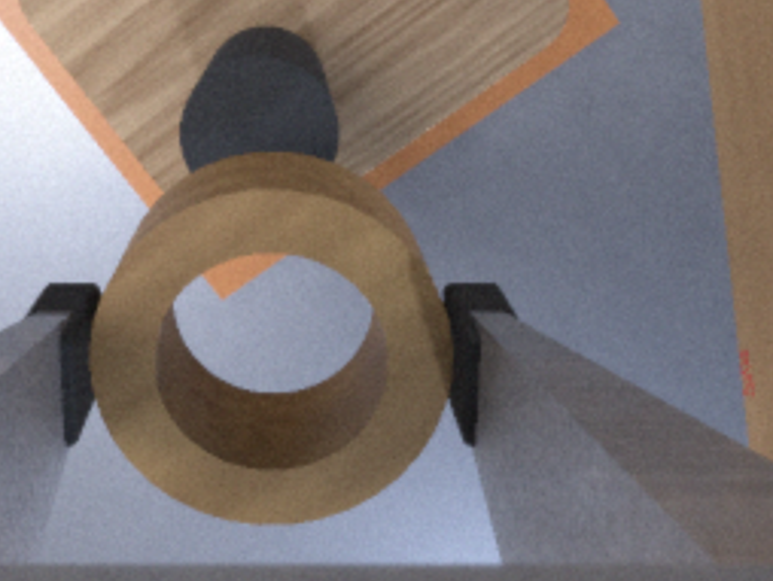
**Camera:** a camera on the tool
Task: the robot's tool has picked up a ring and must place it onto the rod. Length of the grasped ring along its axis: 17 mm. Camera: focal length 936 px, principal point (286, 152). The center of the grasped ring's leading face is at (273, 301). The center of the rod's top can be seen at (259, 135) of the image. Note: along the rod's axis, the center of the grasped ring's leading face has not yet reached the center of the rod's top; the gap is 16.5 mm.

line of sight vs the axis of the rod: 12°

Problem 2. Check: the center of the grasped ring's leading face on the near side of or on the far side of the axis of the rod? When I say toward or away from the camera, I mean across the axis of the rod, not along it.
far side

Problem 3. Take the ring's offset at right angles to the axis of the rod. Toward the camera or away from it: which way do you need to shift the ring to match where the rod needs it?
Toward

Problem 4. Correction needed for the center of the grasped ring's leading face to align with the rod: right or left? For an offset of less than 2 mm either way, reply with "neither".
left

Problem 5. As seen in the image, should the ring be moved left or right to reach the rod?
Left
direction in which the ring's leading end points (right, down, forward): [0.00, -0.22, 0.97]

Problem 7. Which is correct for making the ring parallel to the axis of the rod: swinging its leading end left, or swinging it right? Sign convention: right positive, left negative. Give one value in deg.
0
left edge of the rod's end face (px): (179, 130)
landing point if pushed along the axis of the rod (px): (275, 256)
